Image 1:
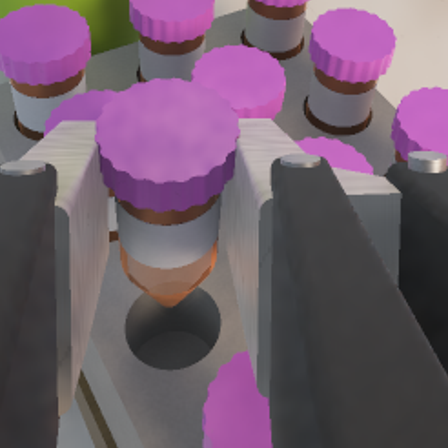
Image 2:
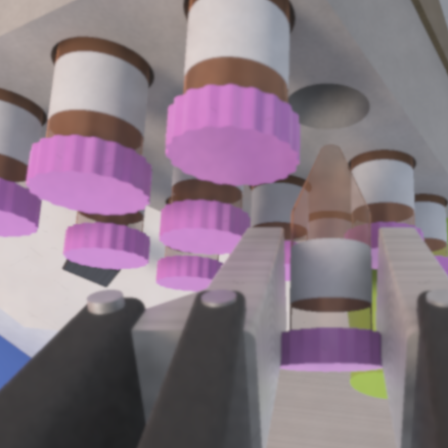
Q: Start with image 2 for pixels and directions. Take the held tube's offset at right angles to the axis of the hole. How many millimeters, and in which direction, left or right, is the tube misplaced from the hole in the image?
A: 1 mm, right
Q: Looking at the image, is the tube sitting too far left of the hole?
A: No
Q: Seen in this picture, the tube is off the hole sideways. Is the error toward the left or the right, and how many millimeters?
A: Toward the right, 1 mm
